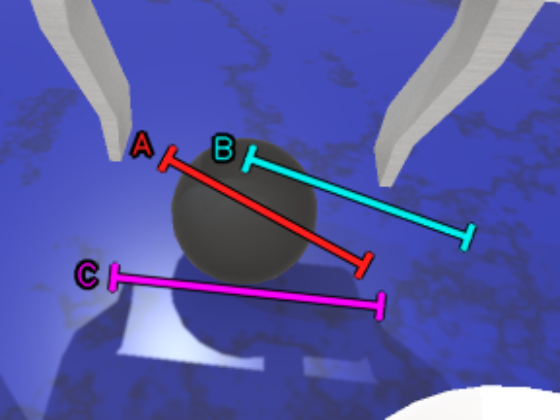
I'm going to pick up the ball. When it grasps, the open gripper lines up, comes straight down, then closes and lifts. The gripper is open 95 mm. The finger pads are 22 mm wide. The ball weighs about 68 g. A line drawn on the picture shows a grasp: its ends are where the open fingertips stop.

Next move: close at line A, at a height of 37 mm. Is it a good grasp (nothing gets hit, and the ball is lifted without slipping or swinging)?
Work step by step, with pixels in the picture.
Open fingertips: [167, 158] and [363, 265]
Way in: clear.
The fingers overlap it by 23 mm from their tips.
Width at the pads: 57 mm
Once gripped, the pads press on it about 10° from head-on.
Weight: about 68 g
Center of mass: [243, 212], 1 mm horizontally from the middle of where it's gripped
The pads can hold that.
Answer: Yes
